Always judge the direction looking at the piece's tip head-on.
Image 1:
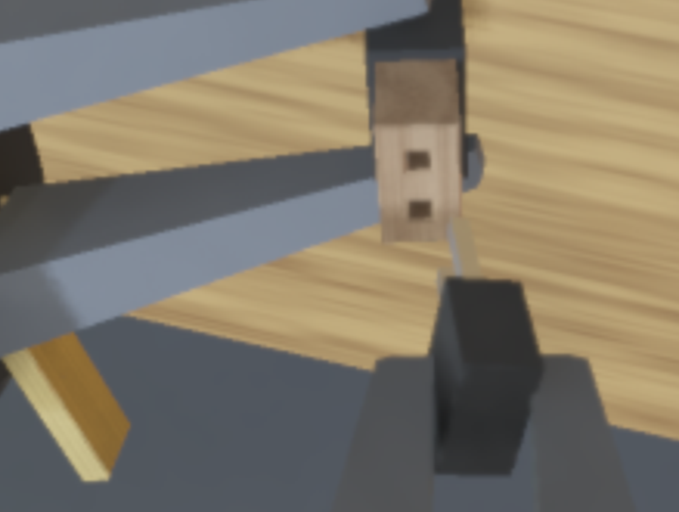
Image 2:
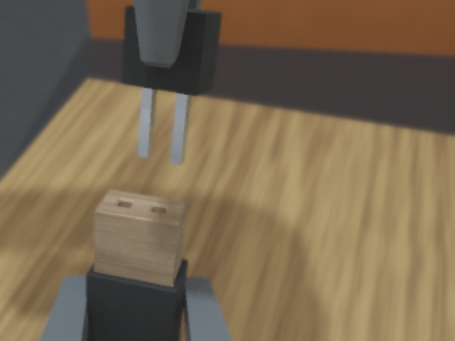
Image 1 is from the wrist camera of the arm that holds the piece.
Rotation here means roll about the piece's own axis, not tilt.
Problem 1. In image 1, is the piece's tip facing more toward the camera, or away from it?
away
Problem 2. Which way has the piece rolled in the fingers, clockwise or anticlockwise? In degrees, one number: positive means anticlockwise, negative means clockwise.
11.7
